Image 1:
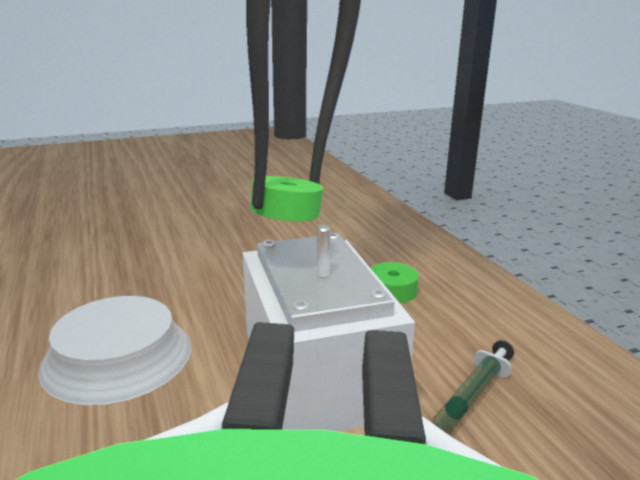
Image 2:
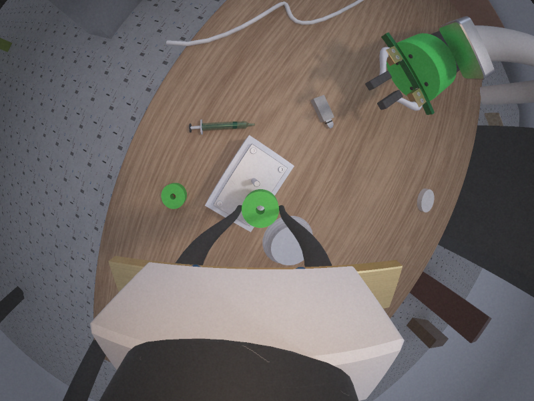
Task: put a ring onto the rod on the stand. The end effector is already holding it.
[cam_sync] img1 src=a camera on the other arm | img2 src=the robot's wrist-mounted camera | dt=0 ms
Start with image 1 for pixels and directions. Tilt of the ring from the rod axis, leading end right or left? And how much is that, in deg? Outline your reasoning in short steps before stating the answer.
Leading end at (285, 211)
10 mm back along its center line: (287, 191)
If it were straight, that would be at (284, 192)
The difference has a component of 2.5 px right
At about 2.13 px/mm, that's 2.5 / 2.13 = 1.2 mm
Its tail end leans asin(1.2 / 10) = 7° that way, so its leading end points left
Answer: left, 7°
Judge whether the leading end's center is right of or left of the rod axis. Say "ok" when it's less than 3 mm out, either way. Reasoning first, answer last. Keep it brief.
Leading end at (285, 211), rod at (323, 227)
Gap along the axis ≈ 3.1 mm
Pushed straight on, it lands at (285, 217)
Its miss has a component of 38.3 px left
Scale that way ≈ 2.13 px/mm
Offset = 38.3 / 2.13 = 18.0 mm
Answer: left
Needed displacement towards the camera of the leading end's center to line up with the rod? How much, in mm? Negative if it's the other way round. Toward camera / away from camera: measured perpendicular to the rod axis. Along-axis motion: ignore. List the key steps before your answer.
Leading end at (285, 211), rod at (323, 227)
Gap along the axis ≈ 3.1 mm
Pushed straight on, it lands at (285, 217)
Its miss has a component of 9.4 px farther from the camera
Scale that way ≈ 0.82 px/mm
Offset = 9.4 / 0.82 = 11.5 mm
Answer: 11.5
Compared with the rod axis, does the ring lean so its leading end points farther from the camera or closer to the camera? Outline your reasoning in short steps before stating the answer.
Leading end at (285, 211)
10 mm back along its center line: (287, 191)
If it were straight, that would be at (284, 192)
The difference has a component of 0.9 px farther from the camera
At about 0.71 px/mm, that's 0.9 / 0.71 = 1.3 mm
Its tail end leans asin(1.3 / 10) = 7° that way, so its leading end points closer to the camera
Answer: closer
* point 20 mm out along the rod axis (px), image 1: (324, 185)
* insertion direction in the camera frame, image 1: [-0.01, 0.91, 0.41]
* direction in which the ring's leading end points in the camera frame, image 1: [-0.12, 0.95, 0.28]
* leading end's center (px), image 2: (260, 206)
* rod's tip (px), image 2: (256, 183)
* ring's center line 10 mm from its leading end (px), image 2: (260, 209)
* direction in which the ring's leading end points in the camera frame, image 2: [-0.01, -0.23, 0.97]
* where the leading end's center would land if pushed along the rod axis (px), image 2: (260, 205)
